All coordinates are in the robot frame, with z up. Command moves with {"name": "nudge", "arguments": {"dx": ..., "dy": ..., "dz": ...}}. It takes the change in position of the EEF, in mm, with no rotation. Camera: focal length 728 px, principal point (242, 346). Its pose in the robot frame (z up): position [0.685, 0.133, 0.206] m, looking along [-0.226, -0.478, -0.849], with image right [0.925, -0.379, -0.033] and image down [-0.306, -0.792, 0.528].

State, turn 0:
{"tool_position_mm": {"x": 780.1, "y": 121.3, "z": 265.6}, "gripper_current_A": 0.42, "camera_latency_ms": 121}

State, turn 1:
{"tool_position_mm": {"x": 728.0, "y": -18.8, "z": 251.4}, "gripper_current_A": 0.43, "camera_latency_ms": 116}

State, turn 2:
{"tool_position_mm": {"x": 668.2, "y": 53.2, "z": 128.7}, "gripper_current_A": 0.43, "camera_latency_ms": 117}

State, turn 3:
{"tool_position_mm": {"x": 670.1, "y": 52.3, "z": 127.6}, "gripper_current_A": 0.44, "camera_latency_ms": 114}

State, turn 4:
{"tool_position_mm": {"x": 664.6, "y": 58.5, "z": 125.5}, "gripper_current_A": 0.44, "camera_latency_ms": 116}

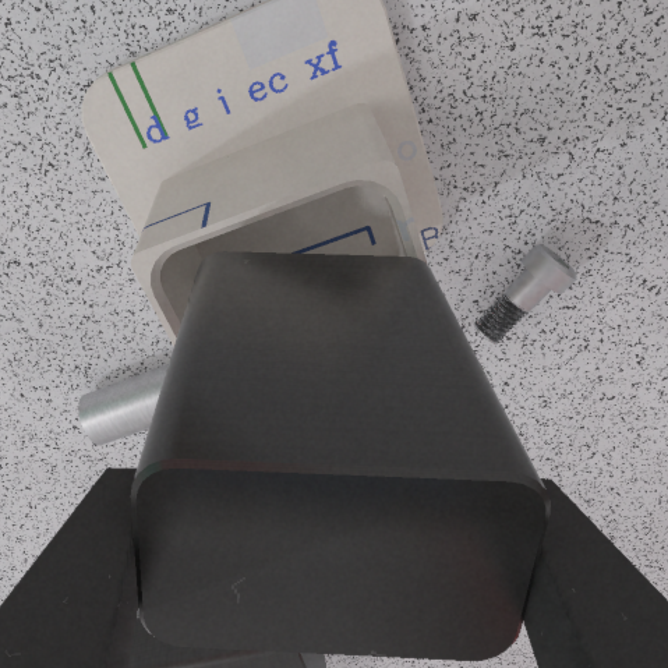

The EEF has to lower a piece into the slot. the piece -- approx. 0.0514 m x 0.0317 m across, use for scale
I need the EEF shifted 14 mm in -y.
{"name": "nudge", "arguments": {"dx": 0.0, "dy": -14.0, "dz": 0.0}}

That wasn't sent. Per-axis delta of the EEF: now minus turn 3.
{"x": -5.5, "y": 6.2, "z": -2.1}

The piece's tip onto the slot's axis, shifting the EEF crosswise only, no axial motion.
{"name": "nudge", "arguments": {"dx": -3.5, "dy": 4.7, "dz": 0.0}}
